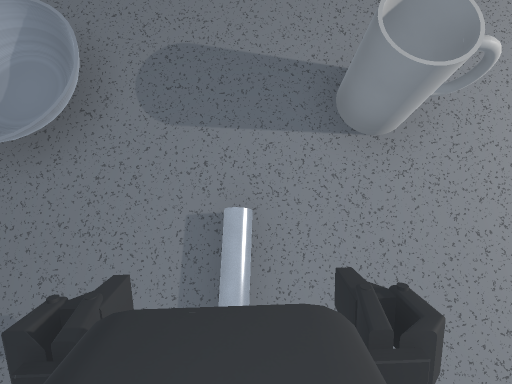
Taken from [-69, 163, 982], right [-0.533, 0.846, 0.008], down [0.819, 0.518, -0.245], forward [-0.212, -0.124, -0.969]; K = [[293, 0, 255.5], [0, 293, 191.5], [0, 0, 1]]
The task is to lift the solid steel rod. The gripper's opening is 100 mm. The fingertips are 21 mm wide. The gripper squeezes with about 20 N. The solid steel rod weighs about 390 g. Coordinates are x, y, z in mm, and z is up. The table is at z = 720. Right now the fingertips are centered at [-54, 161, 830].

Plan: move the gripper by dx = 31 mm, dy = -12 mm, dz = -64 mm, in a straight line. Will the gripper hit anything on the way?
No.

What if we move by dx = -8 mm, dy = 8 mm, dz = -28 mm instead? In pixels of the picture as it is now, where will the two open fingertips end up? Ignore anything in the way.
[170, 284] and [340, 278]

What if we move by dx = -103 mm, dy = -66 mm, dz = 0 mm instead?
[152, 76] and [320, 72]
